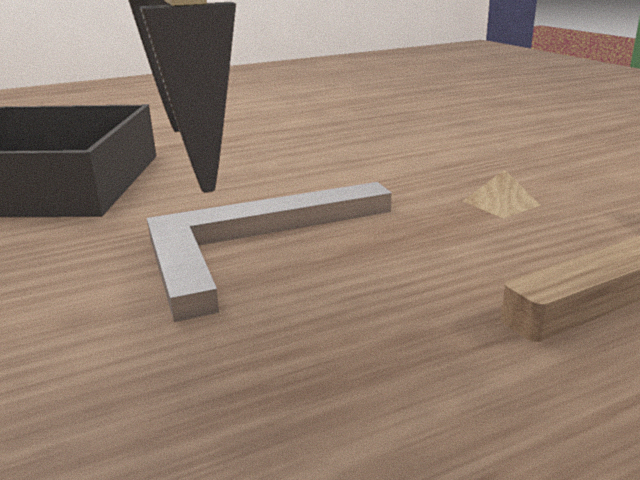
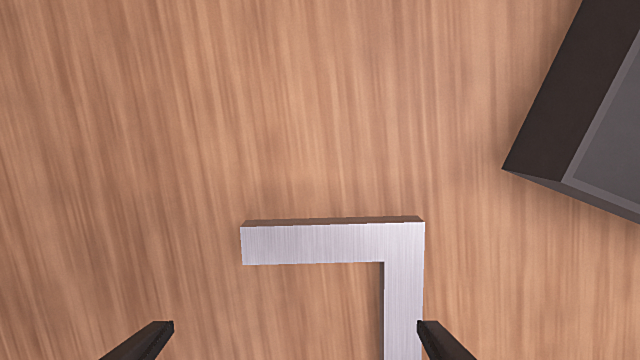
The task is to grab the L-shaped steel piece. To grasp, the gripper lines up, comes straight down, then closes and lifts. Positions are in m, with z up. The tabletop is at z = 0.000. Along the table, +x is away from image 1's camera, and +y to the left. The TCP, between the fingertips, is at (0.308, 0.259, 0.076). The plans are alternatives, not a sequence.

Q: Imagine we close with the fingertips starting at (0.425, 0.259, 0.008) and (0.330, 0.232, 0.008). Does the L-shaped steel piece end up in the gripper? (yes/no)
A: yes

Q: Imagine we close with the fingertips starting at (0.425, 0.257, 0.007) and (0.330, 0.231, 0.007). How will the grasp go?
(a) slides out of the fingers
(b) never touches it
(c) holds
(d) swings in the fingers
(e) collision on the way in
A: c

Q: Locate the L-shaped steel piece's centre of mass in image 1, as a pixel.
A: (246, 231)

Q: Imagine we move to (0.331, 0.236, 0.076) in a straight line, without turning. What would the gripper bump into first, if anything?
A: Nothing

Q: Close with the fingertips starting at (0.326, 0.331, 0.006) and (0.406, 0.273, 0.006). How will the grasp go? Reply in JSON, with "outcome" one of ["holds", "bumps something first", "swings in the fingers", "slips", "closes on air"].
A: {"outcome": "slips"}

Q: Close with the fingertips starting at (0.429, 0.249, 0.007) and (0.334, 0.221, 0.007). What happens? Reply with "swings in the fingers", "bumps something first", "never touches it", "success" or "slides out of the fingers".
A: success

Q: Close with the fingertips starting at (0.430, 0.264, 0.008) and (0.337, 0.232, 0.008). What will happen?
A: It's held firmly, and lifts cleanly.

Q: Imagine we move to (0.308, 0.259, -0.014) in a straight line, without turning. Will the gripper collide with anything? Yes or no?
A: Yes

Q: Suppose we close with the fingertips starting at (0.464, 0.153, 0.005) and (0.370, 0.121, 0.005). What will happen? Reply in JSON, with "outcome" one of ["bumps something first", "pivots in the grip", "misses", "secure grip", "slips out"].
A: {"outcome": "misses"}

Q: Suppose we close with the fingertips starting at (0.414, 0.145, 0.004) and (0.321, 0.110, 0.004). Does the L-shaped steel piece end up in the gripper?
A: No.

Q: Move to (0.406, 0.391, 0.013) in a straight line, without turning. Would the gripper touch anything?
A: Yes

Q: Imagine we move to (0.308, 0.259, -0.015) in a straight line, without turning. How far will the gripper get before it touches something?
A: About 0.061 m

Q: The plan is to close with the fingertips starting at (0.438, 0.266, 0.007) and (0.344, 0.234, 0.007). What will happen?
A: It's held firmly, and lifts cleanly.

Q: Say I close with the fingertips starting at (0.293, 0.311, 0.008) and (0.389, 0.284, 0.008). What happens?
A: It slips out as the fingers close.

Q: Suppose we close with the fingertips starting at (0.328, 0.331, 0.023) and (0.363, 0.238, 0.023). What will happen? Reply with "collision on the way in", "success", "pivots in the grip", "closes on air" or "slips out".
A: closes on air

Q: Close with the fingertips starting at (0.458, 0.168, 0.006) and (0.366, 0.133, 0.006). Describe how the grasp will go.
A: It swings in the fingers, since they grip too far from its center of mass.
